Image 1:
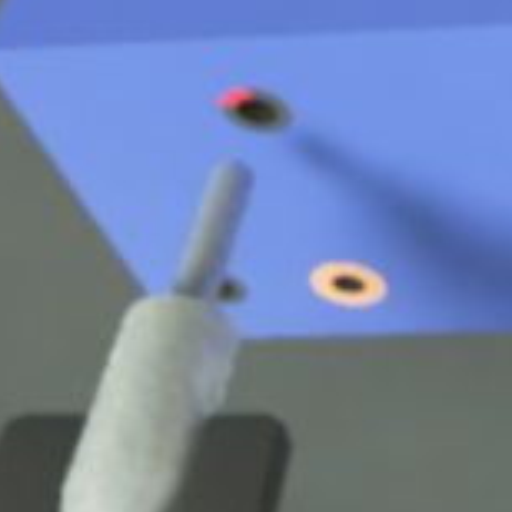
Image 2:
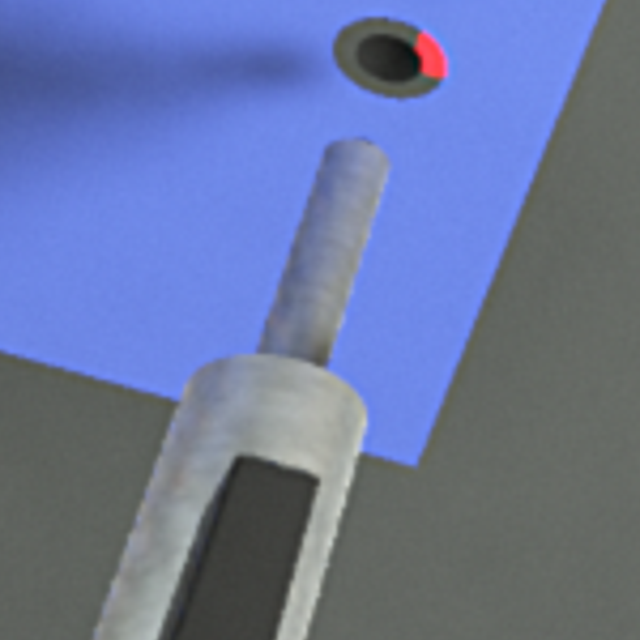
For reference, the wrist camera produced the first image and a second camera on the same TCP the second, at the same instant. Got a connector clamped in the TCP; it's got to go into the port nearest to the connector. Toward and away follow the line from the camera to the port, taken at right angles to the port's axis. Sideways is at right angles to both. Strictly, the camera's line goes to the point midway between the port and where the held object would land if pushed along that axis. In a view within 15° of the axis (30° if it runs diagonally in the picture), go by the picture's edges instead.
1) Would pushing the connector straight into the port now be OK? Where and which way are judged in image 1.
No. Swing the connector's back end 4° away from the camera, pivoting on its tip. Then guide it straight in.
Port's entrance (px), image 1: (256, 111)
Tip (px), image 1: (235, 170)
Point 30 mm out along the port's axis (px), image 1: (165, 380)
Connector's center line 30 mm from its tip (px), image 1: (143, 451)
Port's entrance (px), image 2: (389, 58)
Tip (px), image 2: (359, 152)
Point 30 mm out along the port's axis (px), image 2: (225, 454)
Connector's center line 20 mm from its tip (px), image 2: (266, 438)
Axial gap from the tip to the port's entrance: 7.8 mm
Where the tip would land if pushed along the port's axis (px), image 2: (396, 62)
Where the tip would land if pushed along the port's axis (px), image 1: (256, 108)
